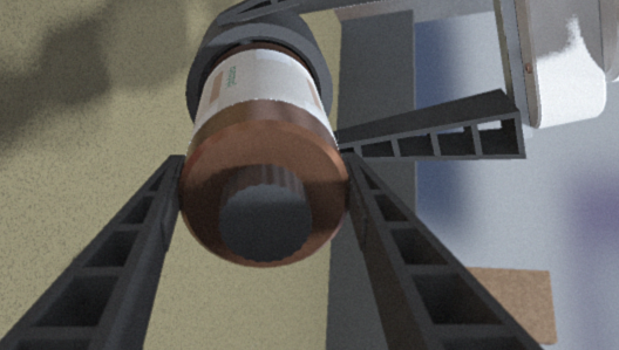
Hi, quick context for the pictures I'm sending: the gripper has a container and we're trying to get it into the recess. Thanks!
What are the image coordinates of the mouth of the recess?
(259, 96)
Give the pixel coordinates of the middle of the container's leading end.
(259, 95)
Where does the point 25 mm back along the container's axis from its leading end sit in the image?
(260, 114)
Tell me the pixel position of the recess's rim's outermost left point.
(201, 97)
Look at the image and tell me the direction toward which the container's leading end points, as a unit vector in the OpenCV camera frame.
[-0.01, -0.38, 0.93]
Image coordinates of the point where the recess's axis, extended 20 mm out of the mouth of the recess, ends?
(259, 111)
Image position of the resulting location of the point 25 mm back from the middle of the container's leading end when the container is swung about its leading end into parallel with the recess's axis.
(259, 114)
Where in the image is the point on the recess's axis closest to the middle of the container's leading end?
(259, 97)
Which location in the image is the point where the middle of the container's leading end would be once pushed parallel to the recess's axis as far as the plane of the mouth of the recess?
(259, 94)
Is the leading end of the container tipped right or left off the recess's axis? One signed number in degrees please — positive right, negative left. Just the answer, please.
-1
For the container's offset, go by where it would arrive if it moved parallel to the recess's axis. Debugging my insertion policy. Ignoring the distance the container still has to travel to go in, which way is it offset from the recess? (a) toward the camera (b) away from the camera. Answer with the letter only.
a
